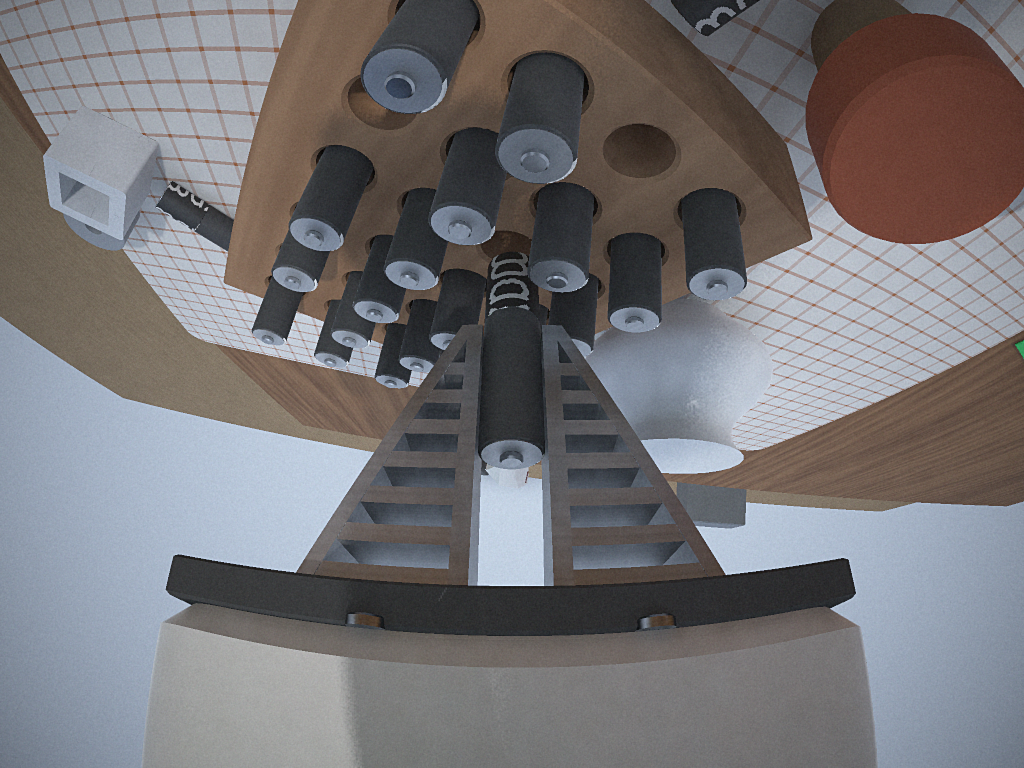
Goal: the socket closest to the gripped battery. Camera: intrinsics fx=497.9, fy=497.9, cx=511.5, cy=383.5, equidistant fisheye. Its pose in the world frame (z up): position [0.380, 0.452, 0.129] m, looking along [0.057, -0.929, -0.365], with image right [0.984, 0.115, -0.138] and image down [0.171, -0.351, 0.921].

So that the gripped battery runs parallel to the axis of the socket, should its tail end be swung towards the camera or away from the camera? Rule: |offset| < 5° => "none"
Away
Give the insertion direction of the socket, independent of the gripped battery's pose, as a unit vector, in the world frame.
[0.00, 0.00, -1.00]
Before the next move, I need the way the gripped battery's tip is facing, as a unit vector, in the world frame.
[-0.10, -0.28, -0.96]
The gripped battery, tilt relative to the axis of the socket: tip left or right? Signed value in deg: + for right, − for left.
-6
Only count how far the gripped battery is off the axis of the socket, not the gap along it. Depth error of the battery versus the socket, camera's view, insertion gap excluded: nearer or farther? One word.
farther
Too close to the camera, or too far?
Too far.
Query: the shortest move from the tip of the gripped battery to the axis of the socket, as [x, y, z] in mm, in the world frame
[-1.7, 0.8, 0.0]
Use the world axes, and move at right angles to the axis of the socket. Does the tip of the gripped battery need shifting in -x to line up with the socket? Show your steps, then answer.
Move right ≈ -1.7 mm, along [1.00, 0.01, 0.00]
Move away from the camera ≈ -0.8 mm, along [0.01, -1.00, 0.00]
x: -1.7 × 1.0 + -0.8 × 0.01 = -1.7 mm
Final answer: Yes
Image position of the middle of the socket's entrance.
(507,250)
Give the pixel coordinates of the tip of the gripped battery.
(512,269)
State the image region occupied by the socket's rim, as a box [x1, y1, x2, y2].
[480, 233, 536, 267]
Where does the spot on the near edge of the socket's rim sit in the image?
(510,233)
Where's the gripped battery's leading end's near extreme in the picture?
(515,251)
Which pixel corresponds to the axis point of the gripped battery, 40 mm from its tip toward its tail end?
(511,433)
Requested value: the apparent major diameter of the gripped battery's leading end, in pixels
48 px
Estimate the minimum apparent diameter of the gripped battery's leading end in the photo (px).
36 px
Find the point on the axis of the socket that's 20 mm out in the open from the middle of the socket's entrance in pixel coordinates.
(493,332)
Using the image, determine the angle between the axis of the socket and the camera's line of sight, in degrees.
54°
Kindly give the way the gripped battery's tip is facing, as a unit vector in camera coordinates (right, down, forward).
[0.00, -0.80, 0.60]
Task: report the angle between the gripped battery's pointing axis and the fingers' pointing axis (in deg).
0°
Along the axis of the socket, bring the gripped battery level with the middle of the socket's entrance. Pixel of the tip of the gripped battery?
(515,254)
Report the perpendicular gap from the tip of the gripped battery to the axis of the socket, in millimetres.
1.9 mm
